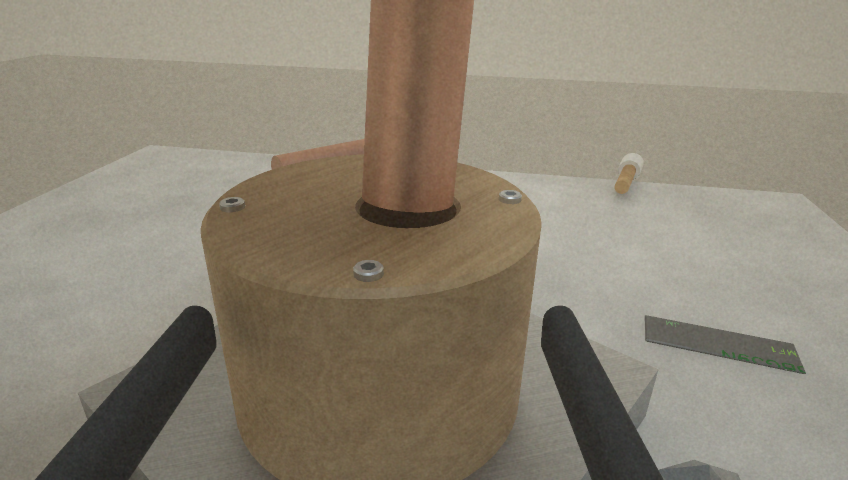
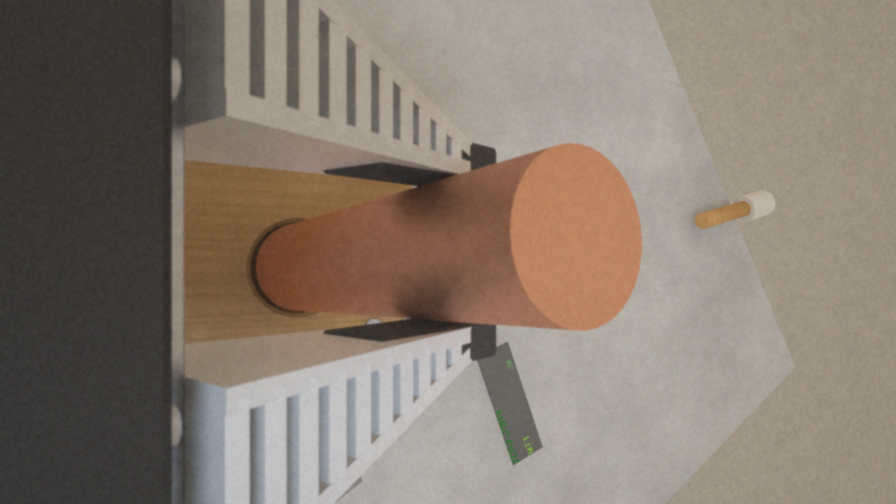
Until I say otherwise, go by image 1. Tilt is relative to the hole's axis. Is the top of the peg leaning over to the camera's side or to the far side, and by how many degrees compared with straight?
To the far side, 7 degrees.
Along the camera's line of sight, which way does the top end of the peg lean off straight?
Away from the camera
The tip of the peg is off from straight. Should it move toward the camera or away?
away
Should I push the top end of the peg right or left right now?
Left
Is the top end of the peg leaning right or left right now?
Right
